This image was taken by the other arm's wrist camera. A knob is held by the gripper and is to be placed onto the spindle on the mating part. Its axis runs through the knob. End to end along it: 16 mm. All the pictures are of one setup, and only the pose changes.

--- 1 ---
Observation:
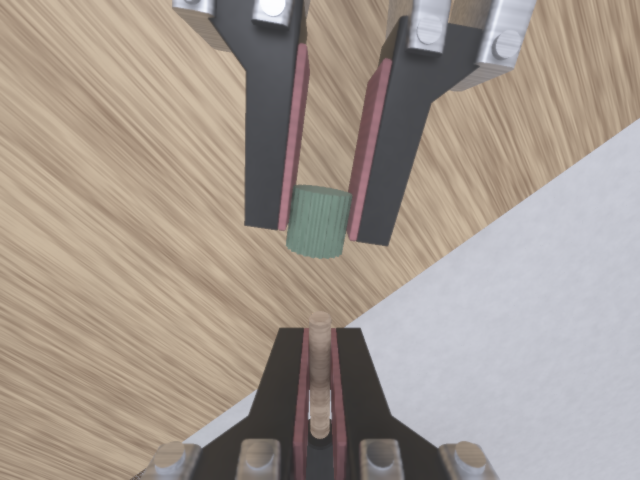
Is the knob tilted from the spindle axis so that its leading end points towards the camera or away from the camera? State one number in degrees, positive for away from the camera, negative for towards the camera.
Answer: -2

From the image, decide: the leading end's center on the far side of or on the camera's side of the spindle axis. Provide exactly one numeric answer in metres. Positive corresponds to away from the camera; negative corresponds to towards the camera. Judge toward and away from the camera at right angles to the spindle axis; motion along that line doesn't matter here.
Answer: 0.0033

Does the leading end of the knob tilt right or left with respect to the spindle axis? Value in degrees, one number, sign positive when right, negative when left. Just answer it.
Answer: -9

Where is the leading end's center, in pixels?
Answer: x=314, y=247

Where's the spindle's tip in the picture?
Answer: x=319, y=316

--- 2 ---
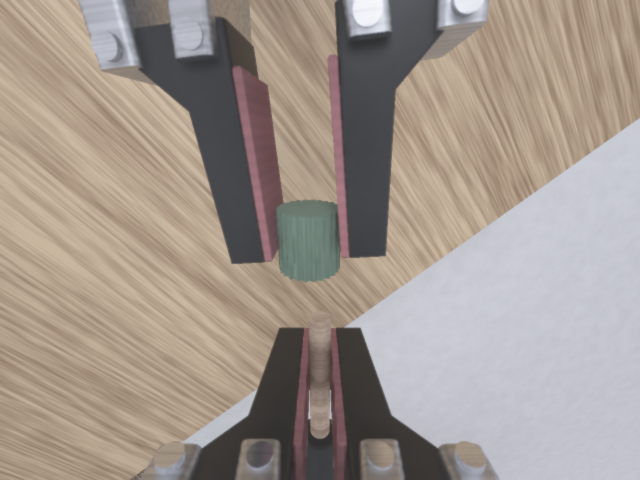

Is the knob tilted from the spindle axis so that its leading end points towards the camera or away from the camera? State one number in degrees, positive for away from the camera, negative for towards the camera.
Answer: 3

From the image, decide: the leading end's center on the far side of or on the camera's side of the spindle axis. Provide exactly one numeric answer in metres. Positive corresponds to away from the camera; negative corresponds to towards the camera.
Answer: -0.0019

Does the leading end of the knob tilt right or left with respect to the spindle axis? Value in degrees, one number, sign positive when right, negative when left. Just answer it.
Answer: 0

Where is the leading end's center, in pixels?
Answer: x=309, y=266

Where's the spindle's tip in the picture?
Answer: x=319, y=316

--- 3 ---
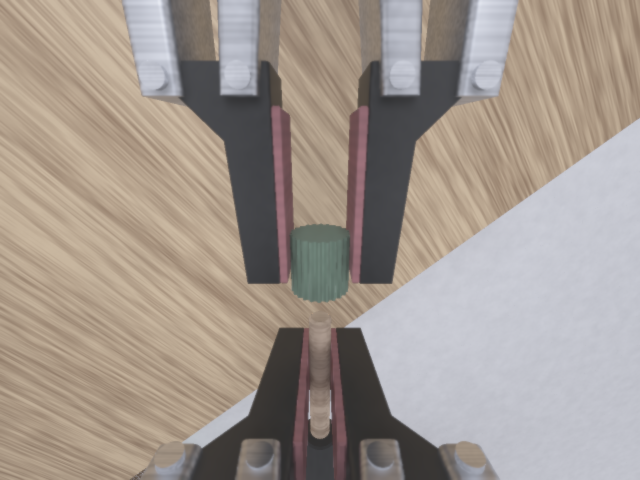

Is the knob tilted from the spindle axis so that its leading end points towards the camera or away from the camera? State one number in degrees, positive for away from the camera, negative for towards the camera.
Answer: 0

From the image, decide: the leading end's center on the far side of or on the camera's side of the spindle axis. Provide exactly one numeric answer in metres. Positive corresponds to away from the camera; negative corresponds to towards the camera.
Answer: 0.0000

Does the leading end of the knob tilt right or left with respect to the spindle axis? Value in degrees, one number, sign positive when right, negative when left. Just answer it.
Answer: 0

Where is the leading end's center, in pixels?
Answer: x=320, y=287

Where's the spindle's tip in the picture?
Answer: x=319, y=316
